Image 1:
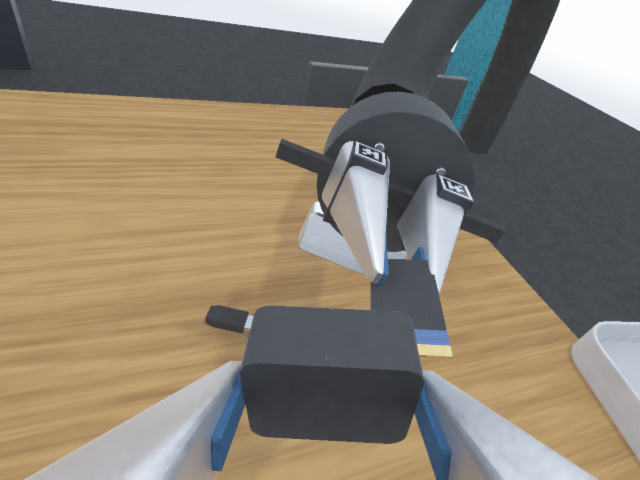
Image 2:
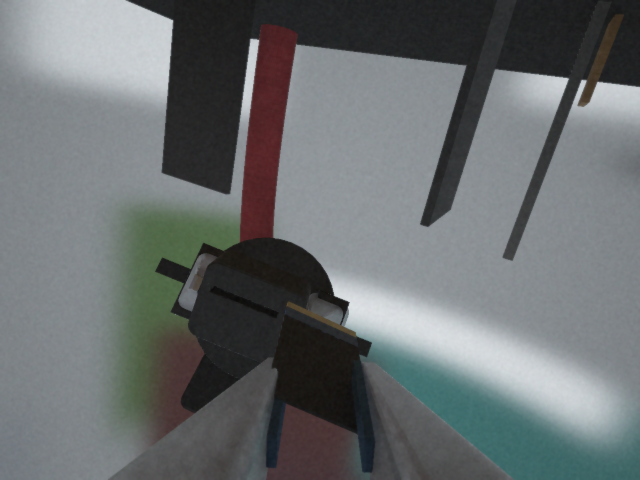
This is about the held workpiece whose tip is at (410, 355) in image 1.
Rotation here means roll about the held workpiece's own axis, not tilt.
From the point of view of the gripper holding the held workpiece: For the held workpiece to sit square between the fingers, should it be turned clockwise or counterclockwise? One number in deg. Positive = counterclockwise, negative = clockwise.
23
